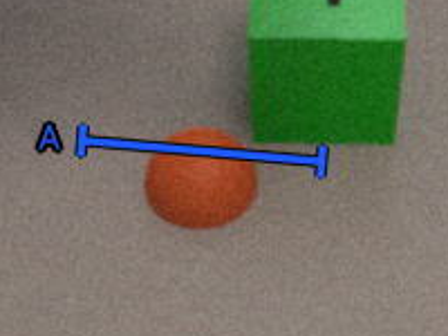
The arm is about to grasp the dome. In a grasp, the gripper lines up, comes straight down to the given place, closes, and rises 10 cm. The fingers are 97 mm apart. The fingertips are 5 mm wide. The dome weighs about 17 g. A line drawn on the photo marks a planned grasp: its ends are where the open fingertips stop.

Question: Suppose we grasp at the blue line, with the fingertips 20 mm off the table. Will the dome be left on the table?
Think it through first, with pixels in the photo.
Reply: Open fingertips: [82, 140] and [321, 161]
Way in: clear.
The fingers overlap it by 3 mm from their tips.
They meet a corner or a slope.
That's too steep for friction to hold.
Answer: Yes
